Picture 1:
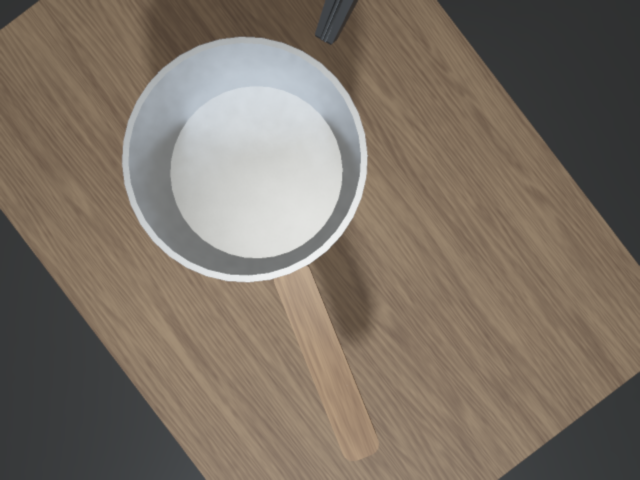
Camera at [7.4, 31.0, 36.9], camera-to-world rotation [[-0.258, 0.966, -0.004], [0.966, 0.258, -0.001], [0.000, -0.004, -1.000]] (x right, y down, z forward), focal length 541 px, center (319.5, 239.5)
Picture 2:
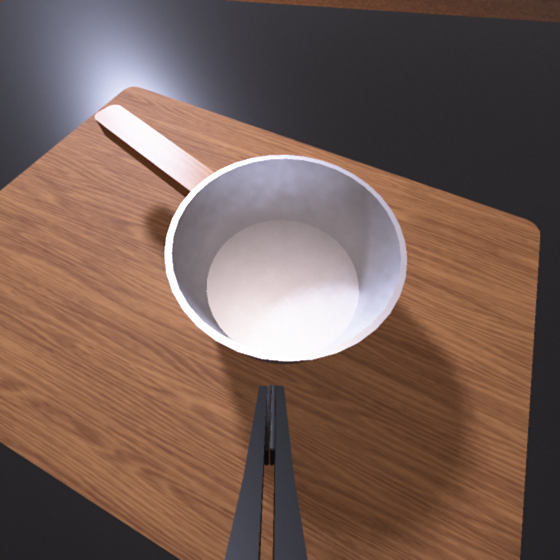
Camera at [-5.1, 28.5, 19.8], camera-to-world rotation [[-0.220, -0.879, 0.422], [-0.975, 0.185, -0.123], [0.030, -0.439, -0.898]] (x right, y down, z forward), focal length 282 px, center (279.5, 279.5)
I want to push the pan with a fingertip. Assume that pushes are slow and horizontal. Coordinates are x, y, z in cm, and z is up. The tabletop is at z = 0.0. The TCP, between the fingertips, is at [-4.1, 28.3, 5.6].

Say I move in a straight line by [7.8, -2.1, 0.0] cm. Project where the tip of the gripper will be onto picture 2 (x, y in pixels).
[278, 247]

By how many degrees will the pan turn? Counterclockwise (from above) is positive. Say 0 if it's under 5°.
0

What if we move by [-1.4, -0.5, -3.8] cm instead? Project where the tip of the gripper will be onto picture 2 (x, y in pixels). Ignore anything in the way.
[285, 420]
